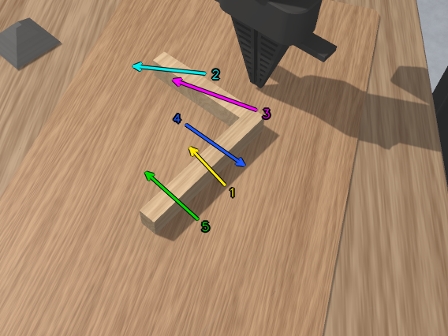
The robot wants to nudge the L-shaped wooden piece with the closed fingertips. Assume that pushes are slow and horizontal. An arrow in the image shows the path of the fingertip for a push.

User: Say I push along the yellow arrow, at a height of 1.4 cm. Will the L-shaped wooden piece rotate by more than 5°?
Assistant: Yes
